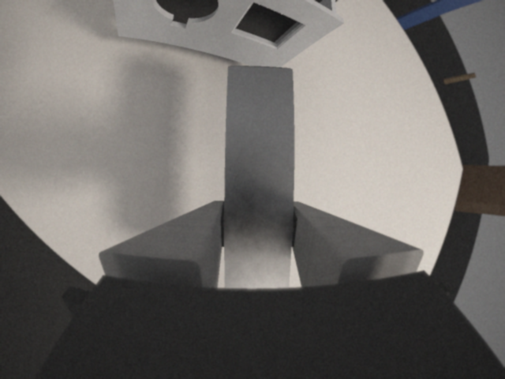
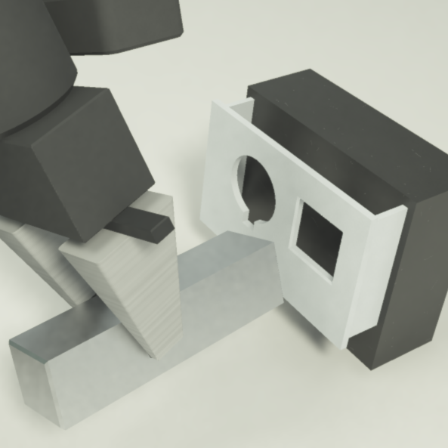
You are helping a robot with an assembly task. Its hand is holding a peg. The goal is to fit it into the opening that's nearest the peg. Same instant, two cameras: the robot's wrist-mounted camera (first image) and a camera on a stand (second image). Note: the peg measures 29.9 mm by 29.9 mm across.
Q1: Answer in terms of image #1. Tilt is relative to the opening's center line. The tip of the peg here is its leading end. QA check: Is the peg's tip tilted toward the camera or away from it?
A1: The tip is tilted 3° toward the camera.

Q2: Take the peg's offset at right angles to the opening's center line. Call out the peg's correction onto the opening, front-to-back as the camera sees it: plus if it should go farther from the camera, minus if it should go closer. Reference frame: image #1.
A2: -1.0 mm

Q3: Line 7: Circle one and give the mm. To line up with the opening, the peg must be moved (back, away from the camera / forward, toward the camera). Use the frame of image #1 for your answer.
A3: Forward, toward the camera, 1.0 mm

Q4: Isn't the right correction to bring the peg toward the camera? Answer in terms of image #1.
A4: Yes

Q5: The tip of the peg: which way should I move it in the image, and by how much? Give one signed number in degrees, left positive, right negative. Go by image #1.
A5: -7°

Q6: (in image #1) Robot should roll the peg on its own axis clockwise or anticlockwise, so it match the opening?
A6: clockwise

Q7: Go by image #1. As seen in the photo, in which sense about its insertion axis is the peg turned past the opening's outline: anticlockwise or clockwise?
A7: anticlockwise

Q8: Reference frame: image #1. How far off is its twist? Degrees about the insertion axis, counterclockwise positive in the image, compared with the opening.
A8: +22
